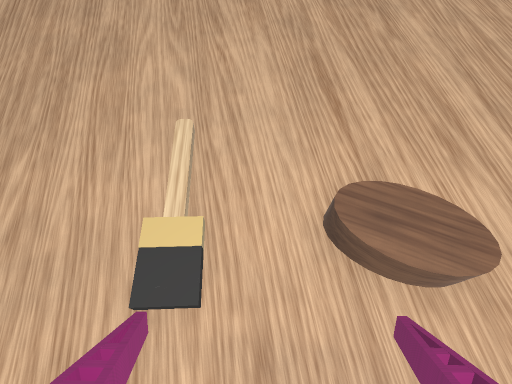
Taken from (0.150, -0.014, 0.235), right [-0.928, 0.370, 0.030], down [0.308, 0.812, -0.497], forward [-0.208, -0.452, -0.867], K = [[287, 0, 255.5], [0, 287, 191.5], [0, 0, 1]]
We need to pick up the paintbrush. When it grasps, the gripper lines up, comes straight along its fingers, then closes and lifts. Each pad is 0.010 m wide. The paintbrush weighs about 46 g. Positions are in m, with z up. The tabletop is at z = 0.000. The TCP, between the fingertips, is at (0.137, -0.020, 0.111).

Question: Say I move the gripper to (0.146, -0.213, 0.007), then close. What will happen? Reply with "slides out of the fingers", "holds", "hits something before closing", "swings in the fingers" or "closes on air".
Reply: holds

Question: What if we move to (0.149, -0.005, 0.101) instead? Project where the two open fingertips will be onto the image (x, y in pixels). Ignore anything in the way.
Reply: (131, 377) and (381, 380)

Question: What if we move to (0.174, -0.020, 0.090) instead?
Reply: (73, 362) and (301, 365)

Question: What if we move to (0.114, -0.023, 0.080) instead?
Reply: (210, 304) and (401, 307)
